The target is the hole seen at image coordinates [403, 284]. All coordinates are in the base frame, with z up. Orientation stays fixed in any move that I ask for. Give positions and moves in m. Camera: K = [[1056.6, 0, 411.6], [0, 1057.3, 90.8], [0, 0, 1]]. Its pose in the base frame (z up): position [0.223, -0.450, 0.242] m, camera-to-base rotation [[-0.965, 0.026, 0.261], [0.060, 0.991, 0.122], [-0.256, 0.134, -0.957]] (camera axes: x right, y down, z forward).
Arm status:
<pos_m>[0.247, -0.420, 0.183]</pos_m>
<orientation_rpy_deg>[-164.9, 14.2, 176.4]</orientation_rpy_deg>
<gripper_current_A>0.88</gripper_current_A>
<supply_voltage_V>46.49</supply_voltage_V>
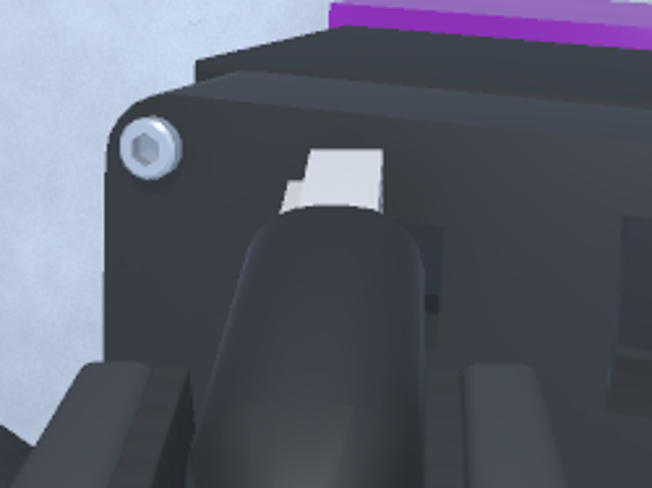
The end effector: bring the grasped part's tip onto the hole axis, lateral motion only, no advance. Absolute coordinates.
[0.243, -0.412, 0.183]

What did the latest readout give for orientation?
[-164.9, 14.2, 176.4]

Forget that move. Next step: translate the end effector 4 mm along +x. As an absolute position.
[0.251, -0.420, 0.183]
